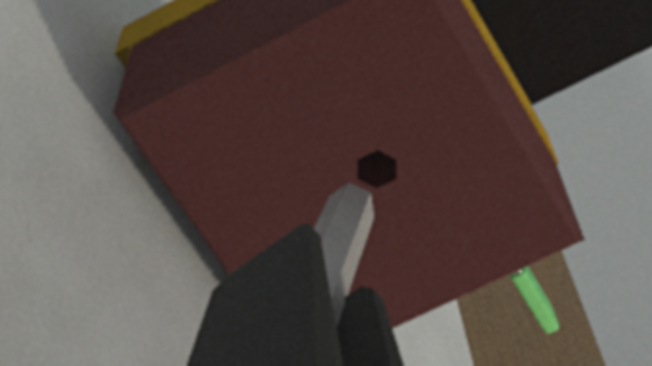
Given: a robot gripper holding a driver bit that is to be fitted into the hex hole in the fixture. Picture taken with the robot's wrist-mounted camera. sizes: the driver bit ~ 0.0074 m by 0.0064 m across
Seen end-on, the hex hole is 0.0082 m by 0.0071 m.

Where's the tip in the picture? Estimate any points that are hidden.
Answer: [352, 205]
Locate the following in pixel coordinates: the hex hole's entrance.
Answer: [377, 169]
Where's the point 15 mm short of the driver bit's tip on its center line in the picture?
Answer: [339, 237]
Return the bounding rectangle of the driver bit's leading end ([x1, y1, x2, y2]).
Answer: [333, 186, 370, 225]
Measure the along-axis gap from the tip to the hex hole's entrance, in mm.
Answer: 27.8 mm
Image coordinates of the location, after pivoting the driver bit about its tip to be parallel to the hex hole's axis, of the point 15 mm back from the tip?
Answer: [356, 269]
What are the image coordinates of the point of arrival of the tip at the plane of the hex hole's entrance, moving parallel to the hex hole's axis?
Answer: [345, 110]
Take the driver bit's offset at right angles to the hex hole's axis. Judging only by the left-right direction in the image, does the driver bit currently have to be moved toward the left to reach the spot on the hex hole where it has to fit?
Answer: No
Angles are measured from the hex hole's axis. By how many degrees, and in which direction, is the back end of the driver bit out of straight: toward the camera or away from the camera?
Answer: 19°, toward the camera
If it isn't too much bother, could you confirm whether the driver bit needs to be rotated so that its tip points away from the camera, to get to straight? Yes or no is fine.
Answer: No
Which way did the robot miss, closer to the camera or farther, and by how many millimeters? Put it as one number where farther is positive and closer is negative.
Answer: -12.7 mm
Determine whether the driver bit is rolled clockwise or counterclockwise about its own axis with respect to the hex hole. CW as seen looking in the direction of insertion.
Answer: counterclockwise
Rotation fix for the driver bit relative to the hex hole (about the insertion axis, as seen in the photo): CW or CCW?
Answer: CW
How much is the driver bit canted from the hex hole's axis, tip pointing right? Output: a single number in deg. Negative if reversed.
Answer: +8
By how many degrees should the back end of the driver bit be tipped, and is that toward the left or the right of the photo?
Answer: 8°, toward the right.
